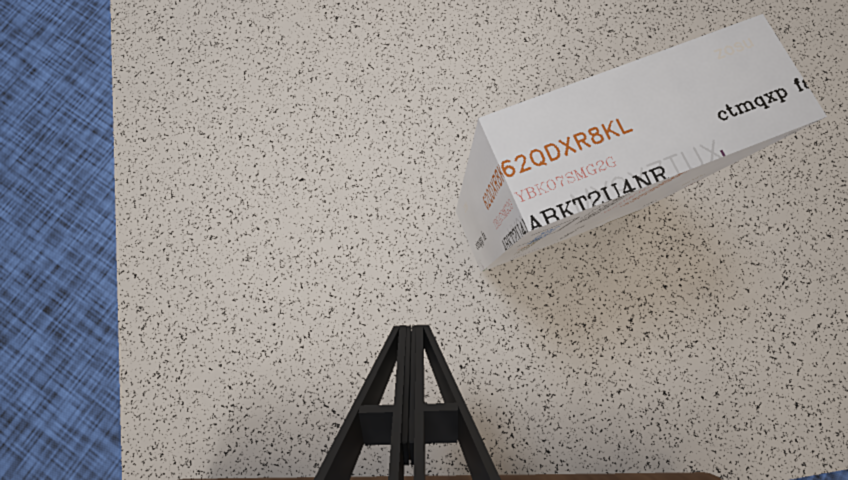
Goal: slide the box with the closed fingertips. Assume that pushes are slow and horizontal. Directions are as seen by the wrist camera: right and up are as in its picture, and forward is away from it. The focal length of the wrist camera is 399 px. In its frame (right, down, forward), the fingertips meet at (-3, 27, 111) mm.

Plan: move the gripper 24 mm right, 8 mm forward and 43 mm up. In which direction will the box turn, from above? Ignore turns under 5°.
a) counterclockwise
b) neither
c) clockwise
c

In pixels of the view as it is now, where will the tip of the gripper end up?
(492, 186)

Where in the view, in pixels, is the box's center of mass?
(582, 178)
